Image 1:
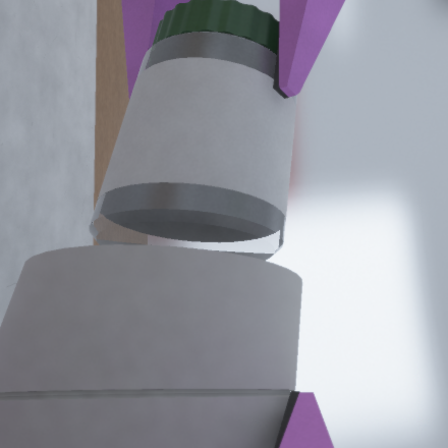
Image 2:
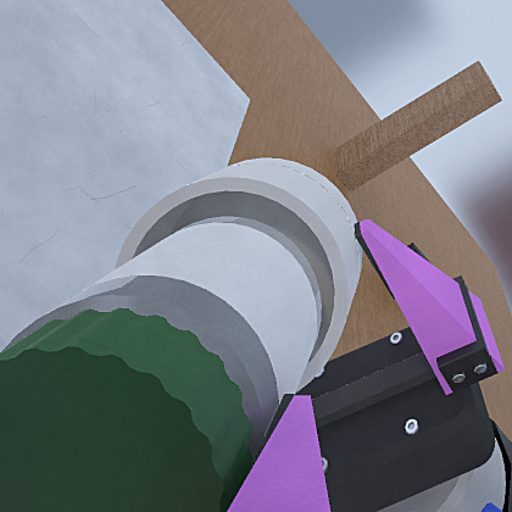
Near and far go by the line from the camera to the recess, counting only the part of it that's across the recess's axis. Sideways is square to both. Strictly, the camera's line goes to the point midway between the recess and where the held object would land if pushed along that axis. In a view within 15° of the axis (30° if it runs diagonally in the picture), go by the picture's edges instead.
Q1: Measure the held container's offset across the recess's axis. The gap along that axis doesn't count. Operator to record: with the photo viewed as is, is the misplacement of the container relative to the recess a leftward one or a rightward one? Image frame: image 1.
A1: Rightward

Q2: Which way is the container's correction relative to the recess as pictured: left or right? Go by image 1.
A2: Left

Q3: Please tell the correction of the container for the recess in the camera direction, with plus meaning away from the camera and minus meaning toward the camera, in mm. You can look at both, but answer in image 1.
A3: +1.8 mm

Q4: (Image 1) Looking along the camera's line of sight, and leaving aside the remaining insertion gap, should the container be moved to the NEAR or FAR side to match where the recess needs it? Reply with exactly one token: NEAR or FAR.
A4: FAR
